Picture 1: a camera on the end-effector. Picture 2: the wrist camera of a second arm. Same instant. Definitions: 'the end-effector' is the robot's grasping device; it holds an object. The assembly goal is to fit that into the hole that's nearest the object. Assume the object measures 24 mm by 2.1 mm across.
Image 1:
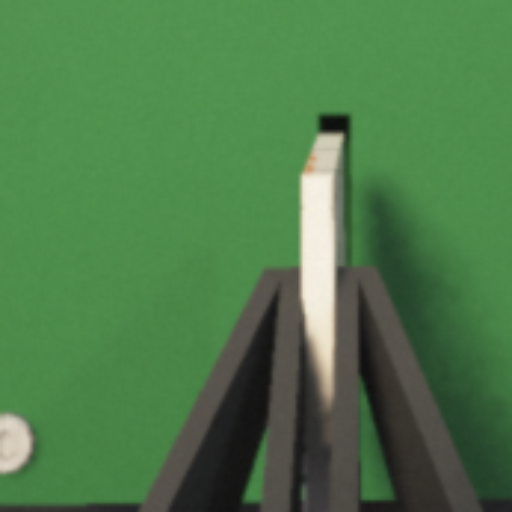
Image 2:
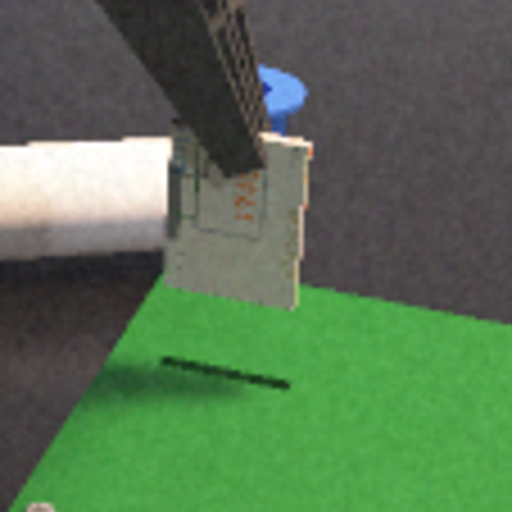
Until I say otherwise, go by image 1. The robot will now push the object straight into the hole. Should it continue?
Yes. It's lined up and straight, so push it straight in.
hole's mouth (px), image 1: [335, 250]
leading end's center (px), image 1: [332, 280]
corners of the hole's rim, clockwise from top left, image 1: [318, 113], [350, 113], [353, 391], [320, 391]
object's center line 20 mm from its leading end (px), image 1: [324, 330]
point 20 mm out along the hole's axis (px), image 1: [331, 288]
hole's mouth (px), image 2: [224, 372]
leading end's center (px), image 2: [229, 296]
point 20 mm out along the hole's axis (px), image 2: [230, 279]
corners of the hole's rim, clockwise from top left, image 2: [162, 355], [292, 381], [287, 391], [157, 364]
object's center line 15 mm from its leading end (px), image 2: [234, 221]
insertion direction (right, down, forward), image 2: [-0.06, 0.85, 0.52]
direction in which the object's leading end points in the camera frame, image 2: [-0.06, 0.85, 0.52]
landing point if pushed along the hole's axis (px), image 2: [224, 373]
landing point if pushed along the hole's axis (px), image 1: [335, 249]
